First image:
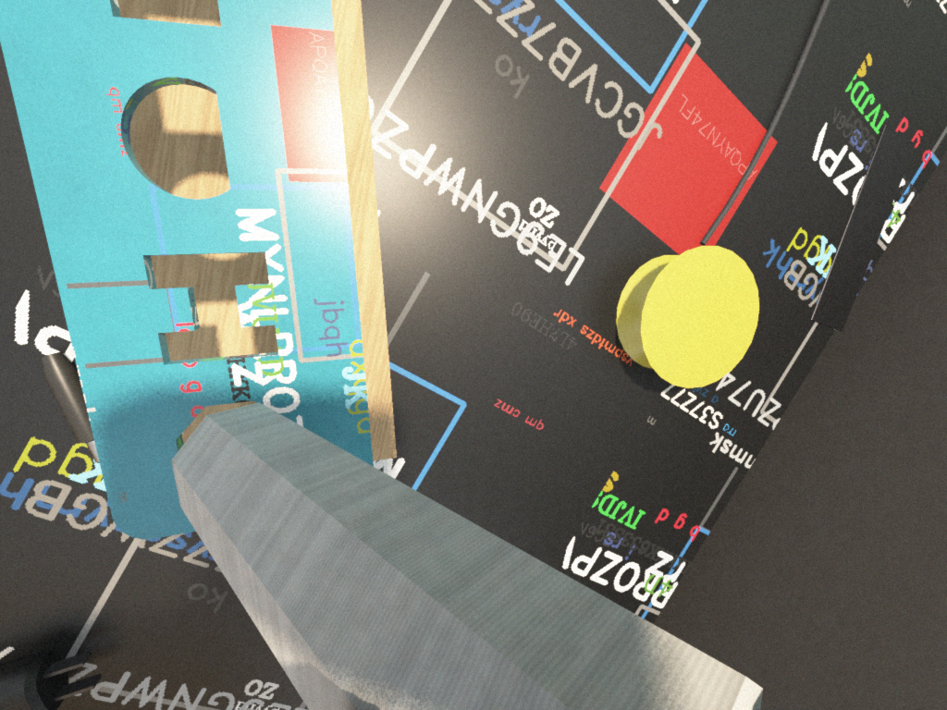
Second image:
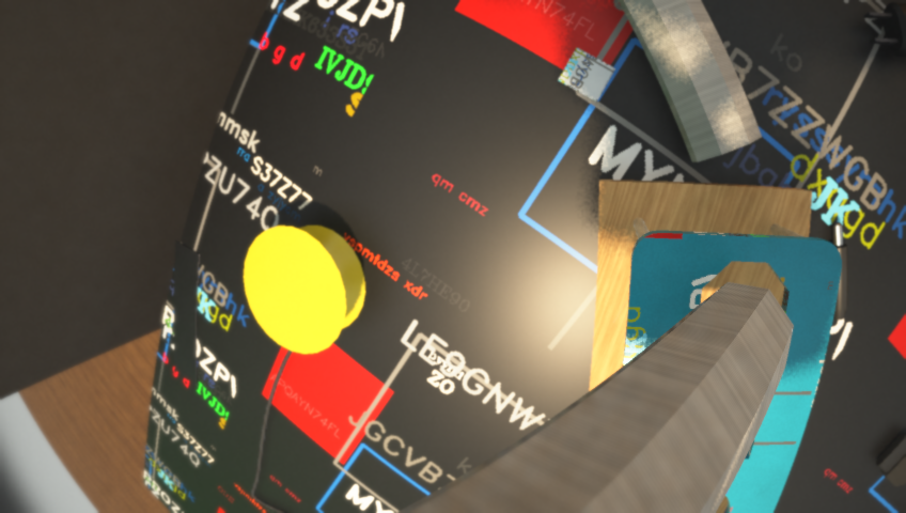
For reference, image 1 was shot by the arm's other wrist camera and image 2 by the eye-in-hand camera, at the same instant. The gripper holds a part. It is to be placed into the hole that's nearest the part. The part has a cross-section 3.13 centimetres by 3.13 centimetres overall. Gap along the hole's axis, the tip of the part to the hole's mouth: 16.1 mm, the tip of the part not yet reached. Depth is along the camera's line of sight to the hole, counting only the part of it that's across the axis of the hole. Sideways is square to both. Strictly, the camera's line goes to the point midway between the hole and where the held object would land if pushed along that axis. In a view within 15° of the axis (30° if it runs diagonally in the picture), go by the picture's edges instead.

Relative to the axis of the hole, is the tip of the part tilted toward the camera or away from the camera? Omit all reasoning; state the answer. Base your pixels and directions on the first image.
Away

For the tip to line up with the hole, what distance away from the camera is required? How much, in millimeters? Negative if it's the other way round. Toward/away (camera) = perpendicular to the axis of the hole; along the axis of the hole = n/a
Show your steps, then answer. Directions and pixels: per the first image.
The first image: tip at [243, 462], hole at [238, 452]
The second image: tip at [741, 336], hole at [744, 309]
Let g be the gap along the axis, d the offset away from the first image's camera, and s the offset to the right in the first image
s ≈ 2.5 mm
In the first image it looks 2.0 mm out along the axis: 0.43 g + 0.9 d - 0.02 s = 2.0
In the second image it looks 5.6 mm out along the axis: 0.42 g - 0.2 d - 0.89 s = 5.6
Solving: g = 16.1 mm, d = -5.4 mm
=> 5.4

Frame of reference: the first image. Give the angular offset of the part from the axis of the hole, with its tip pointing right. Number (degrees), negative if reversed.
-24

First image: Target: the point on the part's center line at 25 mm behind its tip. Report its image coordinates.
[278, 494]

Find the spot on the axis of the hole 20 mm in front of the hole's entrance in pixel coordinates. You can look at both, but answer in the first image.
[220, 483]

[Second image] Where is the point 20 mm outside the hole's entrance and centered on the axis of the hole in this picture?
[761, 331]

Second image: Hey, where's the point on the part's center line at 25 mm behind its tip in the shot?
[718, 368]

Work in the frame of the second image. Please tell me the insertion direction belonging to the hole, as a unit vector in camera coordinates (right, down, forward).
[0.33, -0.21, 0.92]

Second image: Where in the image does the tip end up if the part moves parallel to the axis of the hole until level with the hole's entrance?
[729, 318]

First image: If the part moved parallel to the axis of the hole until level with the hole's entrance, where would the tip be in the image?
[254, 440]

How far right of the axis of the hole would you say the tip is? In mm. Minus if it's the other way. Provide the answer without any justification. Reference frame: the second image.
-4.9

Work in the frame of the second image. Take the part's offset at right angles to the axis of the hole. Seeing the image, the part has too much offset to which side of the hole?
The left
